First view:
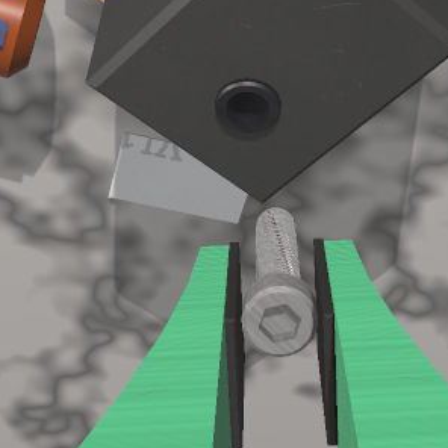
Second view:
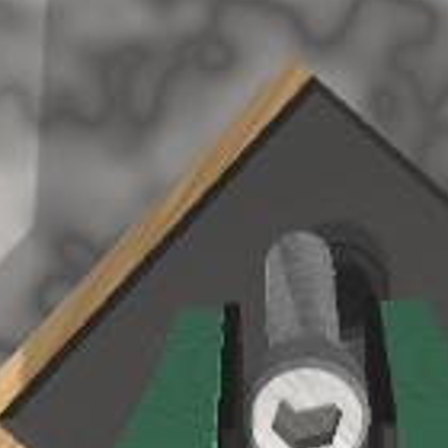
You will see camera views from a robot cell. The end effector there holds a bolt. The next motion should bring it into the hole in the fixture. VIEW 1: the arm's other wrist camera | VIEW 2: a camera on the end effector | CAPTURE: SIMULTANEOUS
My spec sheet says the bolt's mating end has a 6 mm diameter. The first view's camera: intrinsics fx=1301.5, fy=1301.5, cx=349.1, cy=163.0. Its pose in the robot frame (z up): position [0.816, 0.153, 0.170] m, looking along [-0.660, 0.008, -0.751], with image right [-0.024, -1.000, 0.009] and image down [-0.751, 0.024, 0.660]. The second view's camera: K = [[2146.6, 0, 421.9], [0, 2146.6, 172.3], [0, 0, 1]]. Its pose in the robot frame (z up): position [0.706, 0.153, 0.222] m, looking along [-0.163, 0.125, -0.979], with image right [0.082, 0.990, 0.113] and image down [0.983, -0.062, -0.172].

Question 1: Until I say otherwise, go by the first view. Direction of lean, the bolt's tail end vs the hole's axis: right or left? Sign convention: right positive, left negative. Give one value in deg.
1
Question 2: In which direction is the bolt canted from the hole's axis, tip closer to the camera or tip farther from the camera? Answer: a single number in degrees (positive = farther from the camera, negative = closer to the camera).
26
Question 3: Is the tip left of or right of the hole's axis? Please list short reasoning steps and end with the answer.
Tip at [275, 225], hole at [247, 109]
Gap along the axis ≈ 27.5 mm
Pushed straight in, it lands at [281, 109]
Its miss has a component of 33.4 px right
Scale that way ≈ 6.09 px/mm
Offset = 33.4 / 6.09 = 5.5 mm
Answer: Right
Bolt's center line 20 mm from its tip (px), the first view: [277, 273]
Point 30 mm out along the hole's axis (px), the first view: [237, 237]
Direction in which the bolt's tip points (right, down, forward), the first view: [-0.07, -0.27, 0.96]
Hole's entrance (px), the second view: [338, 294]
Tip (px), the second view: [299, 261]
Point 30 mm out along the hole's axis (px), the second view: [363, 255]
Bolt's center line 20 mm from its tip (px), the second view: [303, 338]
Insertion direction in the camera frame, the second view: [-0.11, 0.17, 0.98]
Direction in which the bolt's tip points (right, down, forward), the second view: [-0.07, -0.27, 0.96]
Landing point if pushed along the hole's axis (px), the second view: [284, 296]
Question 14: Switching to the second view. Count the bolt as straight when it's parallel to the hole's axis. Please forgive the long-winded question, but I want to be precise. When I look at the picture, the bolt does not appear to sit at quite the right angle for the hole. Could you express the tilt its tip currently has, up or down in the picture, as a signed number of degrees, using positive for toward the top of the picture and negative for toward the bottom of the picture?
+26°
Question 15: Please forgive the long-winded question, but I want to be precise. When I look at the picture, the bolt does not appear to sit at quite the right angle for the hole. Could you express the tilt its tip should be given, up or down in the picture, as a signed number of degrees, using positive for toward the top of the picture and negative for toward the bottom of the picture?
-26°
